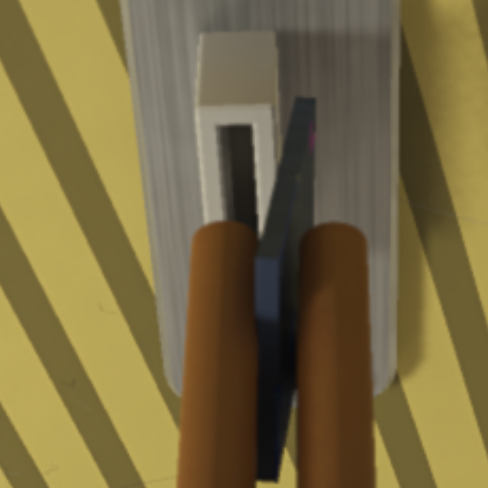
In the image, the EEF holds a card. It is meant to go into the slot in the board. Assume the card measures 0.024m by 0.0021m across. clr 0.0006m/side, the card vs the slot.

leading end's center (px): (304, 201)
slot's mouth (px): (242, 222)
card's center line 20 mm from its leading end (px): (282, 303)
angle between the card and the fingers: 17°
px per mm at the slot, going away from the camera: 7.2
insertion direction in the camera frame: [0.01, -0.66, 0.75]
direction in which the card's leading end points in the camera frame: [0.12, -0.51, 0.85]
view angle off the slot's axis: 40°
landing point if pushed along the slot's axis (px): (303, 187)
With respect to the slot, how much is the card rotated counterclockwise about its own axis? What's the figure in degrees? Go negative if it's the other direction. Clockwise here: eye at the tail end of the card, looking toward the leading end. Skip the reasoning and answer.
-2
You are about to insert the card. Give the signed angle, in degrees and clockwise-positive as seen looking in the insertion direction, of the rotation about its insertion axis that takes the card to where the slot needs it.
-2°
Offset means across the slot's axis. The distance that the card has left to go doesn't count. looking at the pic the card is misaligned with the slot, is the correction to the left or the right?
to the left
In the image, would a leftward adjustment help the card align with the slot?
Yes
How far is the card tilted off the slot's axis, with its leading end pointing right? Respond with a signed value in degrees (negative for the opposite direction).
7
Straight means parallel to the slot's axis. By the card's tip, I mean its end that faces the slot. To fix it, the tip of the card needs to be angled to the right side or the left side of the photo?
It needs to be angled to the left side.
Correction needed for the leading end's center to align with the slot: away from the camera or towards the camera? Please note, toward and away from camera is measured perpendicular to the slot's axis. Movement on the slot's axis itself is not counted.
away
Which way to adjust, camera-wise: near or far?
Far.
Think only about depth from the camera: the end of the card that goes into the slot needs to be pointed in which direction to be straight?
Toward the camera
